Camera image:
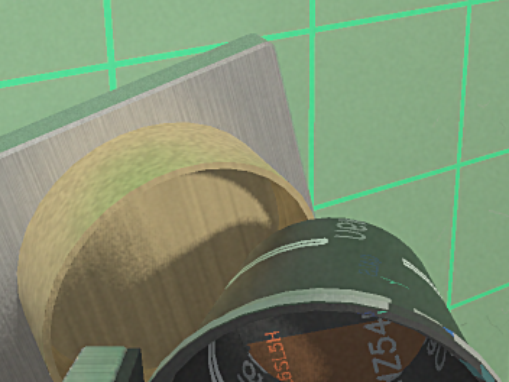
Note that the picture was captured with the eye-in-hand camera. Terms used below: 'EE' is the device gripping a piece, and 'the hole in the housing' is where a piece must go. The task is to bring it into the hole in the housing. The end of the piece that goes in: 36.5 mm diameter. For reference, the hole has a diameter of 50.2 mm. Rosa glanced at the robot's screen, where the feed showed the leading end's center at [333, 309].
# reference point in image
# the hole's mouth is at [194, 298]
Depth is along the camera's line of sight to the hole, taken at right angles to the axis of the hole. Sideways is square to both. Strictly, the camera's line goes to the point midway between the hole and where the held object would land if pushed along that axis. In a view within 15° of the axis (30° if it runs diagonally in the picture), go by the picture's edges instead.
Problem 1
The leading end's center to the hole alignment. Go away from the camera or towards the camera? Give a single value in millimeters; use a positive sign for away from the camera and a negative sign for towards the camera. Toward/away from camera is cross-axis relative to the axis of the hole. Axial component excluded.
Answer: -10

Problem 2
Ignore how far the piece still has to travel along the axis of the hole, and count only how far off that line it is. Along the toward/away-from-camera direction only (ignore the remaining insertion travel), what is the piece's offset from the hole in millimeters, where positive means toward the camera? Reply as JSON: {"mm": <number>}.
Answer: {"mm": -10}

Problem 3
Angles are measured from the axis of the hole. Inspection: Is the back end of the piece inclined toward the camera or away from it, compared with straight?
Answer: The back end is inclined 20° toward the camera.

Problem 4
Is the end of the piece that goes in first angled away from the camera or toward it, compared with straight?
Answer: away

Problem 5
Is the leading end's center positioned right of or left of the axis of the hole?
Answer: right

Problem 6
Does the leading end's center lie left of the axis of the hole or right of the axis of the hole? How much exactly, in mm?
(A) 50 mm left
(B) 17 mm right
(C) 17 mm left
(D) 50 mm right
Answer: B

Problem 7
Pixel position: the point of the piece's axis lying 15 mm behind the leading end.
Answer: [330, 365]

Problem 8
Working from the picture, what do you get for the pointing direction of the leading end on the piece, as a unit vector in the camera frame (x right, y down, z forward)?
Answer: [0.01, -0.29, 0.96]

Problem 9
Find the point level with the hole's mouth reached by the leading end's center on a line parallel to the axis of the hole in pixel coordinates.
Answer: [291, 266]
